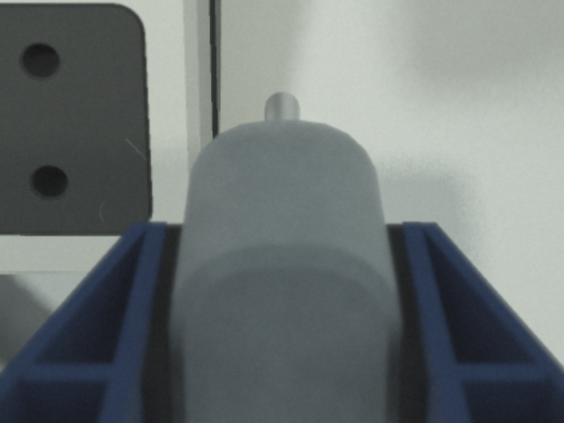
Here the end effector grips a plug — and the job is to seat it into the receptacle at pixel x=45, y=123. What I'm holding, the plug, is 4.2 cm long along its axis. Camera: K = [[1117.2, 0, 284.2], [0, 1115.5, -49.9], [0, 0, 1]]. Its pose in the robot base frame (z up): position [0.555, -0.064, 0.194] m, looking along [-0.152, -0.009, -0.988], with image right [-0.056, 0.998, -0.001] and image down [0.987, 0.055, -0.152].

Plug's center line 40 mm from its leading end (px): x=285, y=388
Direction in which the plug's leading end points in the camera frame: [-0.01, -0.33, 0.94]
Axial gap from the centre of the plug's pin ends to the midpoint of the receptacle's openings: 13.8 mm
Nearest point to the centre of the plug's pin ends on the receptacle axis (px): x=23, y=173
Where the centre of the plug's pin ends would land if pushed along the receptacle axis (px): x=282, y=122
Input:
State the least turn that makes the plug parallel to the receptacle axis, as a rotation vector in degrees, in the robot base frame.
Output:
[1, 0, 0]
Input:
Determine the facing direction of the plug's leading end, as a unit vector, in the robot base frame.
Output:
[-0.47, -0.04, -0.88]
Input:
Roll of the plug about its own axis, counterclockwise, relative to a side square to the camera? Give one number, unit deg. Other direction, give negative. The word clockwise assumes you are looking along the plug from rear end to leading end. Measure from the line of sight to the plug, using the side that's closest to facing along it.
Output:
-1
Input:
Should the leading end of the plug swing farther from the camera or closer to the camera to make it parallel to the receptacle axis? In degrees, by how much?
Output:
0 deg
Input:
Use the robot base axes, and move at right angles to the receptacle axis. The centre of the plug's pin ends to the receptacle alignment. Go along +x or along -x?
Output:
+x
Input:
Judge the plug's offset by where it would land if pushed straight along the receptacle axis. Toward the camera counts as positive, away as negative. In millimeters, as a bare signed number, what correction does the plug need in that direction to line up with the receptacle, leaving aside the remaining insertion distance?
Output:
-7.9
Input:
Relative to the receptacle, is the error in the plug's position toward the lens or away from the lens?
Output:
Toward the lens
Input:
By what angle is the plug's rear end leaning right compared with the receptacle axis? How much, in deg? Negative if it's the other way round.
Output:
1
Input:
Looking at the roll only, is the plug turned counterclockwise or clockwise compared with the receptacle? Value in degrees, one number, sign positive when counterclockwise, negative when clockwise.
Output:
0
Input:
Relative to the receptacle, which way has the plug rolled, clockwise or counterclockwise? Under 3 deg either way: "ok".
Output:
ok
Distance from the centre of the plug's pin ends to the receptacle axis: 33.4 mm
